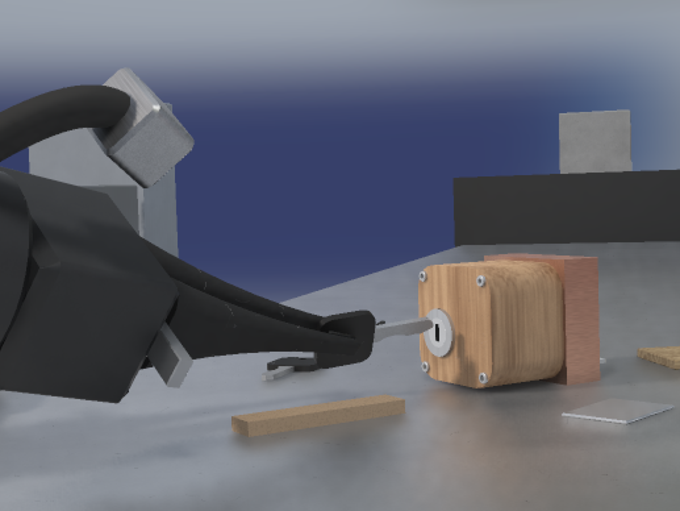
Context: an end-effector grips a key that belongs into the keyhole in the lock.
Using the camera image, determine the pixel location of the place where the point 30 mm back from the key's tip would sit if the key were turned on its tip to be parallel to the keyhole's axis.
(376, 329)
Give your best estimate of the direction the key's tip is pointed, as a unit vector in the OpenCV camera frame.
[0.93, -0.14, 0.34]
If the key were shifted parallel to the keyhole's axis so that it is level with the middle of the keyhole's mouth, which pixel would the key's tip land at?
(451, 321)
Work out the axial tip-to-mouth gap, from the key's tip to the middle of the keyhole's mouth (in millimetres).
10.8 mm
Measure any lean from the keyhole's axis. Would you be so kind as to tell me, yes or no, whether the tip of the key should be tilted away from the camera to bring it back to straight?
Yes
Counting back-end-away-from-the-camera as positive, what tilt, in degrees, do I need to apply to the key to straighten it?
-10 degrees
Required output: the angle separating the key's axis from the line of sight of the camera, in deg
65 deg
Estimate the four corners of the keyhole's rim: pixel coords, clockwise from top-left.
(435, 323), (438, 324), (439, 341), (435, 341)
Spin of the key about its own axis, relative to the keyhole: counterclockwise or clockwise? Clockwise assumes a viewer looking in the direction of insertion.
clockwise
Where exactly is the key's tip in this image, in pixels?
(432, 323)
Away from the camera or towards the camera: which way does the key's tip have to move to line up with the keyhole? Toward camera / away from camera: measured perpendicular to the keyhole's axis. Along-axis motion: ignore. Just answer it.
away
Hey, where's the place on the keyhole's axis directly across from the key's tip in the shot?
(418, 334)
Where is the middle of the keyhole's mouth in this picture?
(437, 332)
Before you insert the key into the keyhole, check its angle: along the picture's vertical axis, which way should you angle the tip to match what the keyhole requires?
Down
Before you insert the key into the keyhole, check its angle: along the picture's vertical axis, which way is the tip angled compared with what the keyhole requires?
Up
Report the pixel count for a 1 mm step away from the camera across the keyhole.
1.3
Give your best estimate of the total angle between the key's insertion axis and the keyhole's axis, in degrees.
11 deg
